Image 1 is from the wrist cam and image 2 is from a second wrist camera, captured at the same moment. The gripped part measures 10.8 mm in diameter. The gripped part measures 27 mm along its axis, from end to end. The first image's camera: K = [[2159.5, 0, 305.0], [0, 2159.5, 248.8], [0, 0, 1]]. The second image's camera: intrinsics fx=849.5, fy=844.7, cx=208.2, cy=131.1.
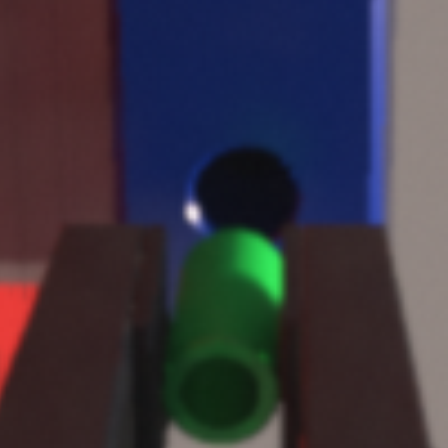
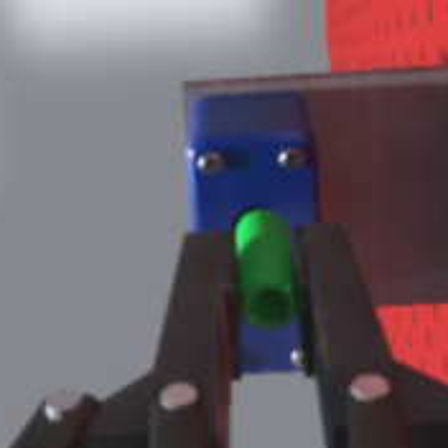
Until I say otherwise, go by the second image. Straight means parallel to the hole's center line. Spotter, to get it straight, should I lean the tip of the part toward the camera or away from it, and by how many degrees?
Away from the camera, 2°
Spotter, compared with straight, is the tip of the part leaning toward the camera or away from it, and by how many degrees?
Toward the camera, 2°
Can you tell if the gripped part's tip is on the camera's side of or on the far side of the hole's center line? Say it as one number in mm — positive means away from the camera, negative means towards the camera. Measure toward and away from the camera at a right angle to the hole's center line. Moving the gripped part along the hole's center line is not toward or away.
-4.6
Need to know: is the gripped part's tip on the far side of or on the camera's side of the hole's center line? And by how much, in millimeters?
Camera's side, 4.6 mm
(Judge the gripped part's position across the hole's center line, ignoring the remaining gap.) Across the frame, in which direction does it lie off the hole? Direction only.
right
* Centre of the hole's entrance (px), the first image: (244, 197)
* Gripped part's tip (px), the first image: (232, 280)
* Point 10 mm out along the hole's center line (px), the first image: (241, 235)
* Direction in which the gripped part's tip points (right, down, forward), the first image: [0.01, -0.36, 0.93]
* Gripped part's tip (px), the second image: (263, 233)
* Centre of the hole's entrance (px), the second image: (258, 230)
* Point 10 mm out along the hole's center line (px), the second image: (259, 250)
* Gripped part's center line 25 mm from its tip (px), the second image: (268, 299)
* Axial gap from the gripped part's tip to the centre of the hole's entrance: 10.9 mm
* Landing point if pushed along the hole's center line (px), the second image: (261, 211)
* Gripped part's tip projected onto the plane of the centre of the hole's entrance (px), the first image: (235, 237)
